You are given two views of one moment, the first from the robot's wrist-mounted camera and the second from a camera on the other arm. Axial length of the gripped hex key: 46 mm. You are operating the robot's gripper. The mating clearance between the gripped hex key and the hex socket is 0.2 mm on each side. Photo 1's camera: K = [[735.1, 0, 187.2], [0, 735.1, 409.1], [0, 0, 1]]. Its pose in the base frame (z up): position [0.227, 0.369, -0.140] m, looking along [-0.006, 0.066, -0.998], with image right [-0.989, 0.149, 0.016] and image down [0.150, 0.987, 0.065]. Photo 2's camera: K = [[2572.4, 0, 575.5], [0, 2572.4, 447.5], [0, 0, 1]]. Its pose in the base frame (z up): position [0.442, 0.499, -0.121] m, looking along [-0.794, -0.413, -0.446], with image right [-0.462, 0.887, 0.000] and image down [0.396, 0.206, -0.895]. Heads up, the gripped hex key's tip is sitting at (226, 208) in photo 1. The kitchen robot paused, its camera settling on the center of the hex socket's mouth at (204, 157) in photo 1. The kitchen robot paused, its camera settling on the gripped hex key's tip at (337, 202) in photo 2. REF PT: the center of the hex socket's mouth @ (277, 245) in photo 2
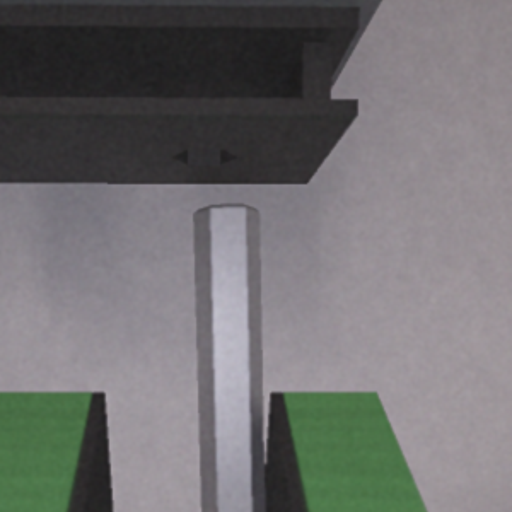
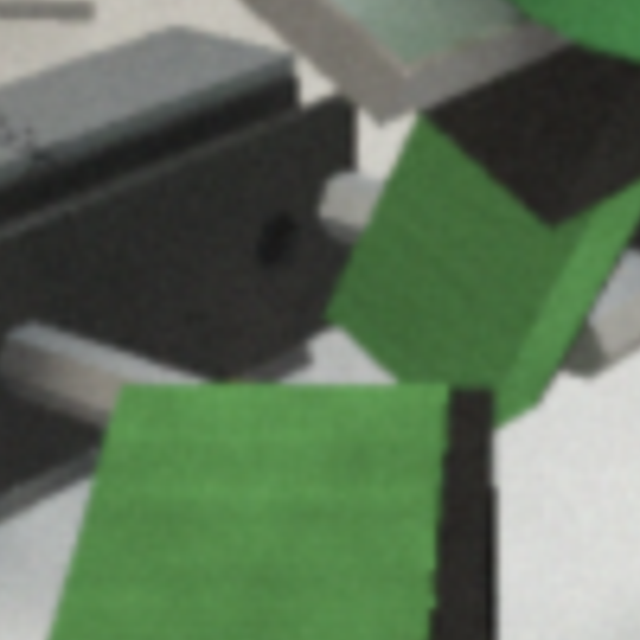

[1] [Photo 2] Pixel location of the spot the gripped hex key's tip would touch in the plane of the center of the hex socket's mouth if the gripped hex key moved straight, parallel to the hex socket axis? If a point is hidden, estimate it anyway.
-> (287, 188)
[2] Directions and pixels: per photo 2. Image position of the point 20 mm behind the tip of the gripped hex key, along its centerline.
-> (483, 245)
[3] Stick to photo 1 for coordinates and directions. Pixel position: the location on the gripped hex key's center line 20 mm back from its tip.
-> (230, 387)
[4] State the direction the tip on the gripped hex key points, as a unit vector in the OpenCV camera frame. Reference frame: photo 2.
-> [-0.82, -0.28, 0.49]
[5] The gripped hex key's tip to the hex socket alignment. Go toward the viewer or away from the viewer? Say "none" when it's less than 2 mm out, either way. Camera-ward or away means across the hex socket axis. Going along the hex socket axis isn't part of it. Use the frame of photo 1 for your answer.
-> away
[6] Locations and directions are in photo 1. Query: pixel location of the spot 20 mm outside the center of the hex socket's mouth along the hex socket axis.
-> (204, 326)
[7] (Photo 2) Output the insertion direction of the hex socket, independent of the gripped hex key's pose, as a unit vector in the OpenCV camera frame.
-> [-0.81, -0.26, 0.53]
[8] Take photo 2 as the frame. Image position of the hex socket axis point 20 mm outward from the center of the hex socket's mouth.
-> (415, 286)
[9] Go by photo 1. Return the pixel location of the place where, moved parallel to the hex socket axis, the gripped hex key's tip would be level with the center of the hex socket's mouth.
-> (226, 142)
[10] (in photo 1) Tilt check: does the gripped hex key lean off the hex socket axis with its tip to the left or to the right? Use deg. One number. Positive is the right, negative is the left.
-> -2
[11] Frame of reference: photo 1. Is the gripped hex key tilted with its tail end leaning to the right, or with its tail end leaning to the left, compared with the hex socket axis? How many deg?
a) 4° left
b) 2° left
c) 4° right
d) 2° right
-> d
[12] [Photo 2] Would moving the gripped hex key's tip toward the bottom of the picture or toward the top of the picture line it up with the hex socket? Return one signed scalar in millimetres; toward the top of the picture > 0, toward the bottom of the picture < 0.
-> -6
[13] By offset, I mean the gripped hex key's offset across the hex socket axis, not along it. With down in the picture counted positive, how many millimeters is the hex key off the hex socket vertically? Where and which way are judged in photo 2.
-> -6 mm
